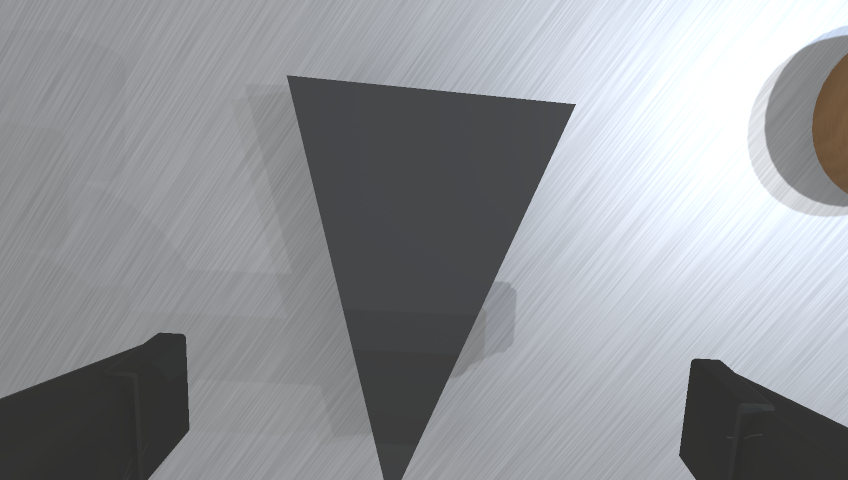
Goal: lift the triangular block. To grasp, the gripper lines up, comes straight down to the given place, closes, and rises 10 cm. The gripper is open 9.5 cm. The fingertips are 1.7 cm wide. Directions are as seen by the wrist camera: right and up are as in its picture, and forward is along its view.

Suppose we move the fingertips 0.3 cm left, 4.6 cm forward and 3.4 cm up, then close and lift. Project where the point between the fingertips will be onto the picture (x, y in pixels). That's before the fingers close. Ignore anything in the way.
[419, 225]

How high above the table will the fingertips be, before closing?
1.1 cm

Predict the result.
It's held firmly, and lifts cleanly.

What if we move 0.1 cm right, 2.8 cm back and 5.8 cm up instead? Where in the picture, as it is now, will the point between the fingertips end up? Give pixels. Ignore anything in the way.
[441, 44]

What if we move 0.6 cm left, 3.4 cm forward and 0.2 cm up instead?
[406, 351]

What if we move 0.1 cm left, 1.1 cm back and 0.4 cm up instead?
[426, 386]

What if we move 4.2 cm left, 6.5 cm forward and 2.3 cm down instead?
[289, 416]

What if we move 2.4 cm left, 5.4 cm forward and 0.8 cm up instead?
[344, 318]

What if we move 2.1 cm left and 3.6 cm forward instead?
[347, 358]

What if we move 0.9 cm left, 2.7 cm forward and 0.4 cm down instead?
[393, 384]
